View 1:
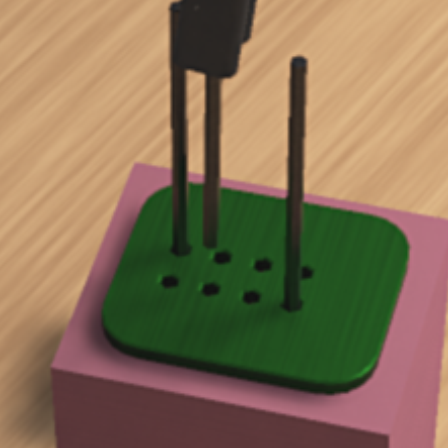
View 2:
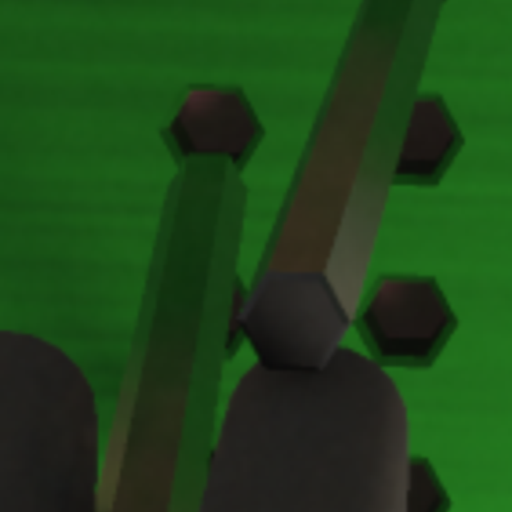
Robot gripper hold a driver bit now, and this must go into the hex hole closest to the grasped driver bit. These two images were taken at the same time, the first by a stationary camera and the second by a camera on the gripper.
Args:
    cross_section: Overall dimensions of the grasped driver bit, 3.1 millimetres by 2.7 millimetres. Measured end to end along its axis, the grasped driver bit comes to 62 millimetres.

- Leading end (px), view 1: (210, 244)
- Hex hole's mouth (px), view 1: (209, 288)
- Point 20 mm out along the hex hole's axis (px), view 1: (209, 209)
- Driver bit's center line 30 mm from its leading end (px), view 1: (213, 113)
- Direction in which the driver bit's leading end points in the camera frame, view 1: [0.02, 0.69, 0.72]
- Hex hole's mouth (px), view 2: (211, 131)
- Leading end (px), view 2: (207, 187)
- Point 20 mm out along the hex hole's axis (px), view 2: (152, 248)
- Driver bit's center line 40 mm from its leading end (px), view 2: (149, 498)
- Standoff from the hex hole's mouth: 10 mm
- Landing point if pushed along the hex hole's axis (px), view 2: (234, 131)
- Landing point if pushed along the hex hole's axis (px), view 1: (210, 284)
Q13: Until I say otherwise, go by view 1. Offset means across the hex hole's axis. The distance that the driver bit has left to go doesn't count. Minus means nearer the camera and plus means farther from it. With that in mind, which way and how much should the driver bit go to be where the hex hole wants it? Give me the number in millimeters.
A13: -1 mm
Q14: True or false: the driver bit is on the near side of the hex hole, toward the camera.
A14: False
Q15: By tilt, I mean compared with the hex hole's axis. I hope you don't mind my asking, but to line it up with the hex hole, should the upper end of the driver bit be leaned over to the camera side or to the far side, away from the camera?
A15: Camera side
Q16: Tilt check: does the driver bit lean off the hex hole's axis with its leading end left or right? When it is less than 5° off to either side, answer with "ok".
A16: ok
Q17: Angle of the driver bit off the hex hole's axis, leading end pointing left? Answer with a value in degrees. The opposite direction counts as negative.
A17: 0.8
